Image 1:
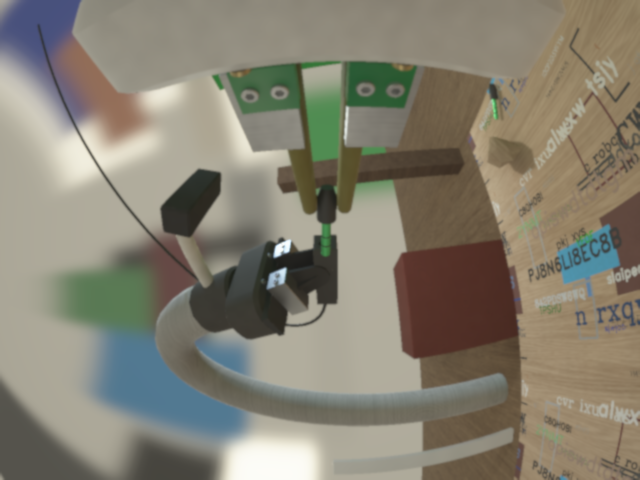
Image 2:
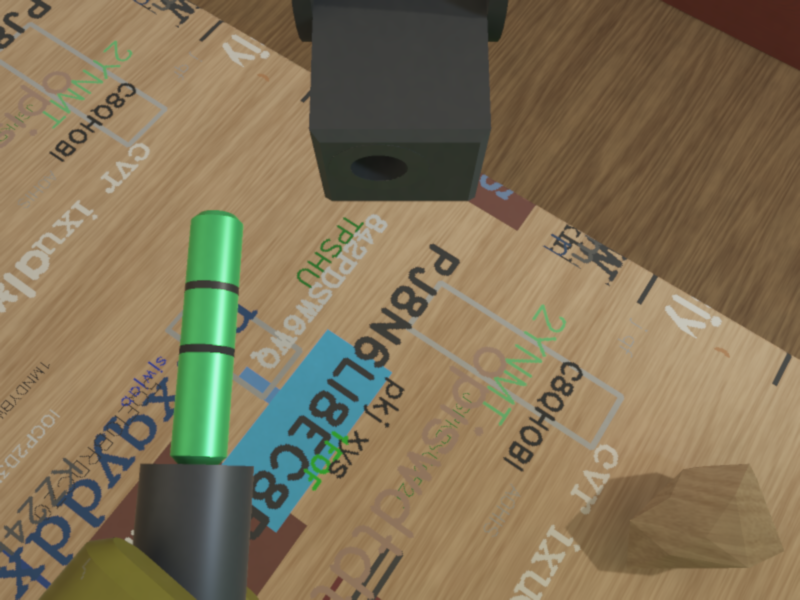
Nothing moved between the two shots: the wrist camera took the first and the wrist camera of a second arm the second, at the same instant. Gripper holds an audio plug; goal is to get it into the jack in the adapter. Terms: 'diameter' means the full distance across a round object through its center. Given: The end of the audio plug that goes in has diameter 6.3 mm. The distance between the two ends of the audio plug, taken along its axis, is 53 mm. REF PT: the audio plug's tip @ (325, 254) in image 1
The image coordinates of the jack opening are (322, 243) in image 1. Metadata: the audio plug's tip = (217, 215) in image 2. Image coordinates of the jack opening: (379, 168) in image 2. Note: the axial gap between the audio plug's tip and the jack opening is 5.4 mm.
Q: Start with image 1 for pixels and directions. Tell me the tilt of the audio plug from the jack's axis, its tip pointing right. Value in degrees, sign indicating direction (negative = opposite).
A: -3
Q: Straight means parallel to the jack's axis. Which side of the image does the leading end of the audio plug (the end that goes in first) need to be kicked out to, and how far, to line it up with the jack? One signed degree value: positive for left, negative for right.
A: -3°
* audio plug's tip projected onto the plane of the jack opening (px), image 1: (325, 260)
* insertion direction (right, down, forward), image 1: [0.04, 0.80, 0.59]
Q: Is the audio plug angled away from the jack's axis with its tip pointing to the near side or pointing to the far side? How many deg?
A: far side, 1°
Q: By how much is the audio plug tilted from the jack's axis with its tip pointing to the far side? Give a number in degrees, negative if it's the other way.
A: +1
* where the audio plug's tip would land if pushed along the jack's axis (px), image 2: (220, 175)
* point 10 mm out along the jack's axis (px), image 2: (378, 244)
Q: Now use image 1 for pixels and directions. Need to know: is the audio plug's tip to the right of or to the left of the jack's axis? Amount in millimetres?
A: right, 1.7 mm
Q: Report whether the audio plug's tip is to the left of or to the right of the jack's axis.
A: right
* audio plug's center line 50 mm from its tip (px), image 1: (327, 191)
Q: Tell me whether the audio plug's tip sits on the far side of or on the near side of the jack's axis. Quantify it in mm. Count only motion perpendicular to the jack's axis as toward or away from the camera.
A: near side, 19.9 mm
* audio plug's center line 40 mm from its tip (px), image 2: (190, 556)
